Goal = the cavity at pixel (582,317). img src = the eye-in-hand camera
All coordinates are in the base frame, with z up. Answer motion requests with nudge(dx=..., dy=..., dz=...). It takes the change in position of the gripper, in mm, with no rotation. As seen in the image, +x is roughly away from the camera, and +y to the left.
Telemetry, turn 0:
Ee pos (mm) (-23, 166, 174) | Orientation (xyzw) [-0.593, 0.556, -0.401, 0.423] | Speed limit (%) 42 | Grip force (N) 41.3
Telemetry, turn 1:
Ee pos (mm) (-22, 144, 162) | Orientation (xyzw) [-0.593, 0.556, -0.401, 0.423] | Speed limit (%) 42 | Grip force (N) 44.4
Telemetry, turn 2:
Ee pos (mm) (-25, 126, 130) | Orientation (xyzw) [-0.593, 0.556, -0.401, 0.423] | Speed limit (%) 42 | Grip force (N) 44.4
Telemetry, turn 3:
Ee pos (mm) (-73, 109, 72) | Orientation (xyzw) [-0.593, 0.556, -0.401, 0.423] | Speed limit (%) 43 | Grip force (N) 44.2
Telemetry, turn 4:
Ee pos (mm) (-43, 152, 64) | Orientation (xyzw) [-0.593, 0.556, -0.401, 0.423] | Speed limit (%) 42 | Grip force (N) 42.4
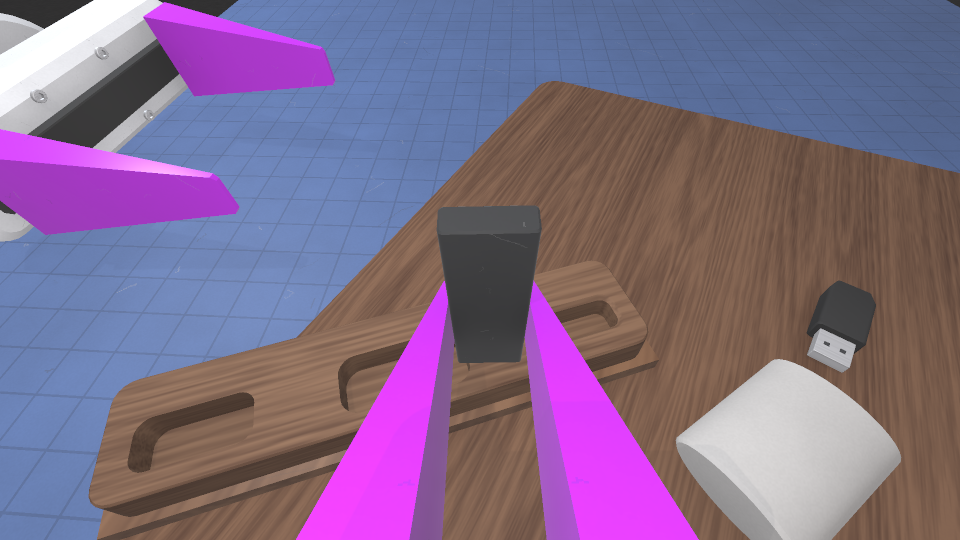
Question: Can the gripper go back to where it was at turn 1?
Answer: nudge(dx=21, dy=-8, dz=98)
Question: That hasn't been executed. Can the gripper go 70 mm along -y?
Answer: nudge(dx=0, dy=-70, dz=0)
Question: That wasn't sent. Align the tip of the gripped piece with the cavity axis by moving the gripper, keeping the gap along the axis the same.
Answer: nudge(dx=20, dy=-34, dz=0)
